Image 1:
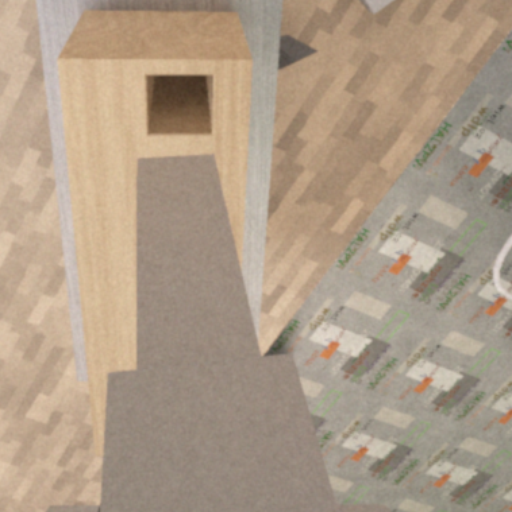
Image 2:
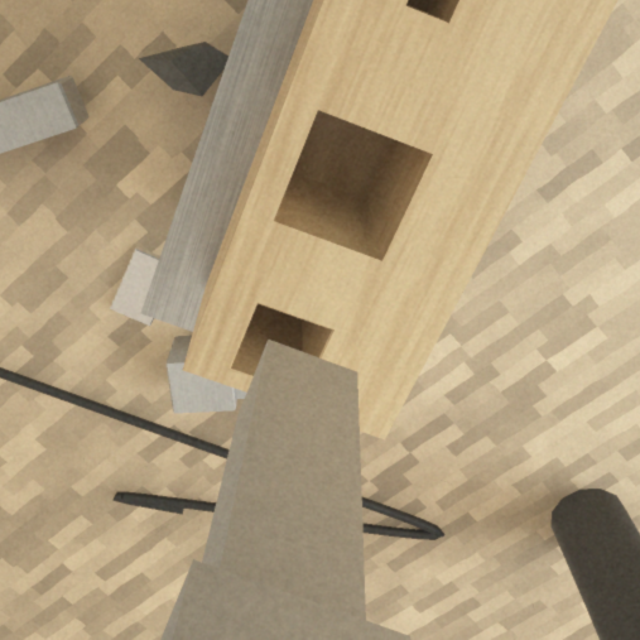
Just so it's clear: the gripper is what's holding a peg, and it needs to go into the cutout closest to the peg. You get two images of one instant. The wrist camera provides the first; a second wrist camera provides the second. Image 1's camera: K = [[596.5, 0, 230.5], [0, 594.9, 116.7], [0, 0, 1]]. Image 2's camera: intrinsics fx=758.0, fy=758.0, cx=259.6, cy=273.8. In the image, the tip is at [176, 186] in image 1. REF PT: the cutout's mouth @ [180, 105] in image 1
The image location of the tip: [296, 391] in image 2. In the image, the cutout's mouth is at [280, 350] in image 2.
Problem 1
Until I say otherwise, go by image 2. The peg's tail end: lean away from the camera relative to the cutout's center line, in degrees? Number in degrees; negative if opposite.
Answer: -1.7
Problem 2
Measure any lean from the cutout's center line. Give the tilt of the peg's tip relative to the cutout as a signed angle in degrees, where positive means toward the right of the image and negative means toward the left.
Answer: +3.3°
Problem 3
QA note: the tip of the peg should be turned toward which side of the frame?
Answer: Left
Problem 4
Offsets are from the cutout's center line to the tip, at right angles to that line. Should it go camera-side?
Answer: No.
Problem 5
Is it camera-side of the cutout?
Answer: Yes.
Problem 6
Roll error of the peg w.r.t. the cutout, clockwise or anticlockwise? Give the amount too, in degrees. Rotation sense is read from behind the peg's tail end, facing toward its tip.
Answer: Anticlockwise, 1.1 degrees
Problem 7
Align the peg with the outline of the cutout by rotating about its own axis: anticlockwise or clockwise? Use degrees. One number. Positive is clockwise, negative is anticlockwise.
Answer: 1.1
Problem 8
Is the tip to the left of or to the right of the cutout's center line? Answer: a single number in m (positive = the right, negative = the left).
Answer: 0.004
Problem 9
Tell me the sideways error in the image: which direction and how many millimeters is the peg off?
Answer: Right, 4 mm
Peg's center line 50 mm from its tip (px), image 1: [189, 308]
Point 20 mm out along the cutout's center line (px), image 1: [180, 131]
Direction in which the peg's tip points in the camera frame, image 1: [-0.14, -0.43, 0.89]
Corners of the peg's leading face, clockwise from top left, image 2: [271, 343], [350, 371], [320, 438], [244, 410]
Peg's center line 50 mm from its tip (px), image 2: [280, 534]
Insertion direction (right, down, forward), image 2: [0.05, -0.39, 0.92]
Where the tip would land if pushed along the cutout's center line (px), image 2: [296, 322]
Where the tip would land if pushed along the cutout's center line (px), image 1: [177, 131]
